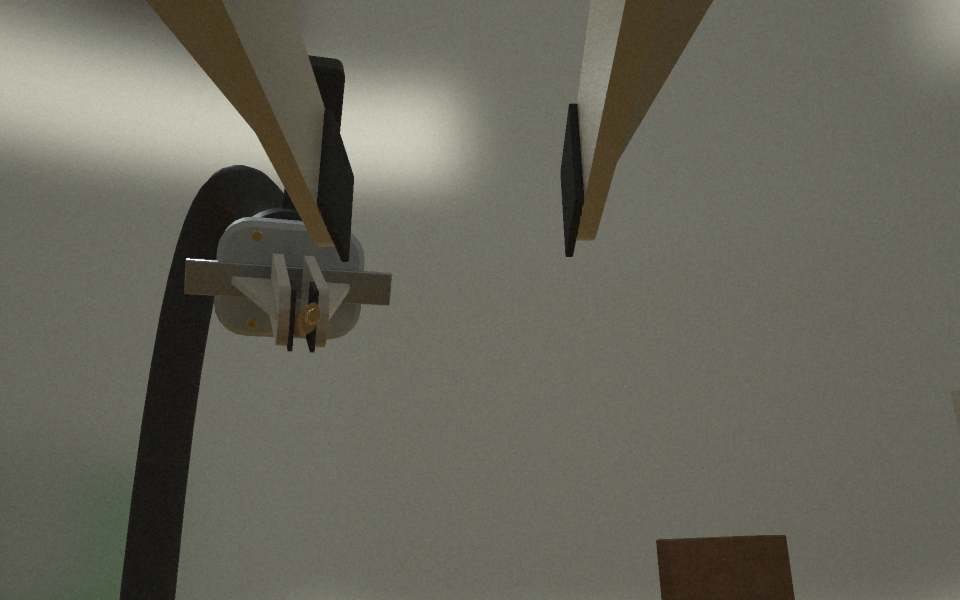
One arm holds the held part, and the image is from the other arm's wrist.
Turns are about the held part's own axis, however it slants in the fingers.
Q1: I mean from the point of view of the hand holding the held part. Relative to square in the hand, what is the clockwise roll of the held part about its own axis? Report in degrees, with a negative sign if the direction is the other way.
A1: -13
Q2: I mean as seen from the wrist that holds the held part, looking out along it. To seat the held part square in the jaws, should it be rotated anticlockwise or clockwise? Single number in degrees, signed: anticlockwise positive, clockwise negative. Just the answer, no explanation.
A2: -13
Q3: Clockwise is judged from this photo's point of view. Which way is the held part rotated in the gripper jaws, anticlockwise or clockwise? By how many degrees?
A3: 13° clockwise
